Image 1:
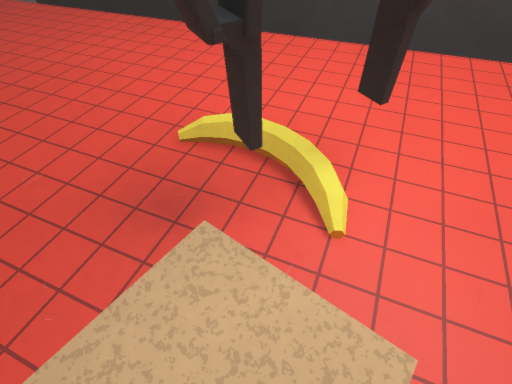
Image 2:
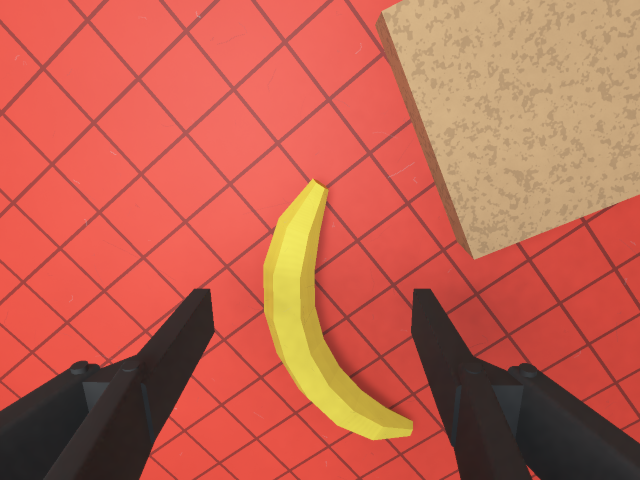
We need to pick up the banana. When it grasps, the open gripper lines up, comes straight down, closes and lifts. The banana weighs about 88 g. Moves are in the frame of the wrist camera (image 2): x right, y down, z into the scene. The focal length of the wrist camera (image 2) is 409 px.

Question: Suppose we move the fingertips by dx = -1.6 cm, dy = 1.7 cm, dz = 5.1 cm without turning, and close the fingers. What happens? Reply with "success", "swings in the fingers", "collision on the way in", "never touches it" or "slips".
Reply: never touches it

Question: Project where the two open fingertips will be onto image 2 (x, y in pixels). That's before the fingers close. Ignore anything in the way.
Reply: [208, 326] and [362, 326]
